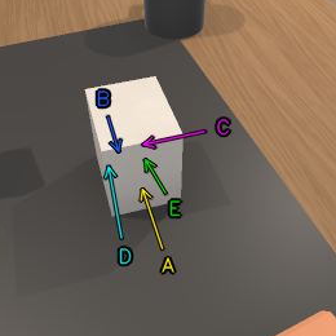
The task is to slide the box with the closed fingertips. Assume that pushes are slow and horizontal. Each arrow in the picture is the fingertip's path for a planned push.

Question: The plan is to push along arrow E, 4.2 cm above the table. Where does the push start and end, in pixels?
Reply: From (165, 193) to (145, 159)

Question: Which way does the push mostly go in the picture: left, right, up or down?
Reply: up

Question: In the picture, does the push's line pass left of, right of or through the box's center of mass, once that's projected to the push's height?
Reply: Through it

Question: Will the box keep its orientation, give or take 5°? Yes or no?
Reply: Yes
